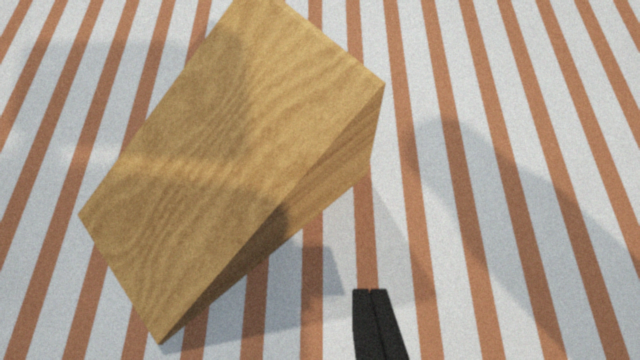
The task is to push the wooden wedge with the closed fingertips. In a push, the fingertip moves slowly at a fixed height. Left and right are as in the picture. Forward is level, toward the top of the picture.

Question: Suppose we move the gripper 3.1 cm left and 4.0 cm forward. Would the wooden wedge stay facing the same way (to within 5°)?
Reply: Yes.

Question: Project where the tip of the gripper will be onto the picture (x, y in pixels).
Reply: (257, 167)

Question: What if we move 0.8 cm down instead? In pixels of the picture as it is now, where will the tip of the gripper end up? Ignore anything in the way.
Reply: (366, 313)

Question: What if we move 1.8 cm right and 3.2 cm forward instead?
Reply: (427, 191)
